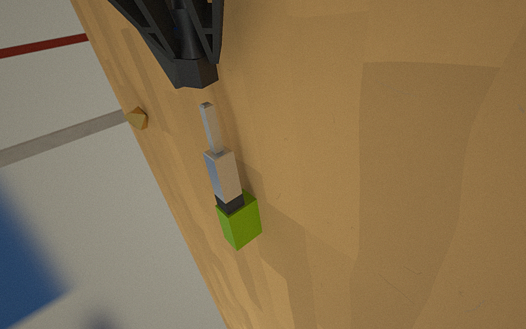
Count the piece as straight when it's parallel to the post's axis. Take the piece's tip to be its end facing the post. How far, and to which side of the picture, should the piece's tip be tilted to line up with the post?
2.1° to the right

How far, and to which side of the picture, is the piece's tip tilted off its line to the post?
2.1° to the left

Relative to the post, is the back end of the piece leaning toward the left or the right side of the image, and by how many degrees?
Toward the right side, 2.1 degrees

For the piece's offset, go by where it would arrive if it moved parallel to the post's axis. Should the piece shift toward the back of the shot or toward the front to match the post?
Toward the back
